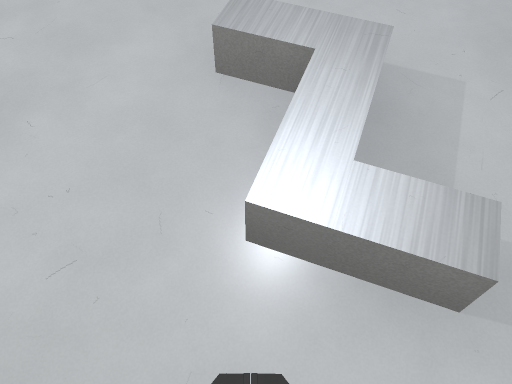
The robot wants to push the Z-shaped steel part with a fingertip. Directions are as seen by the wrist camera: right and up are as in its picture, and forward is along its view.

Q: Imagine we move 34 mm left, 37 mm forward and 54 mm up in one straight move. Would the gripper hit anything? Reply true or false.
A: false

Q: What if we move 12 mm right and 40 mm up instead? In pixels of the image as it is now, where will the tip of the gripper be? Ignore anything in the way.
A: (295, 230)

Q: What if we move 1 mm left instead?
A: (245, 378)

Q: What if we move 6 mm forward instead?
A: (250, 368)

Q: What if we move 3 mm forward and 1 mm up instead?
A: (249, 369)
